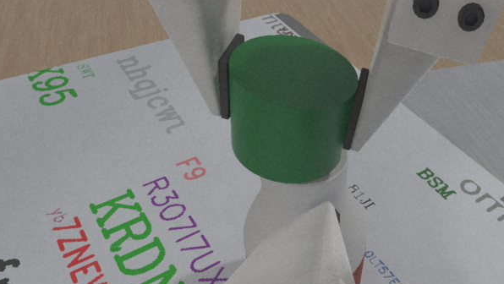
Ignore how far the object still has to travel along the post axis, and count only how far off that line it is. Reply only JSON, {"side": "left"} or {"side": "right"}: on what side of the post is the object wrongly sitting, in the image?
{"side": "left"}

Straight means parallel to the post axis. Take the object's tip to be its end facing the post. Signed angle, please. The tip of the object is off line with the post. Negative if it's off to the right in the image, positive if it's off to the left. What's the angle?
8°

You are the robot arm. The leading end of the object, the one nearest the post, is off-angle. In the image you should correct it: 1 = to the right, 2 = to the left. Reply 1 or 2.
1
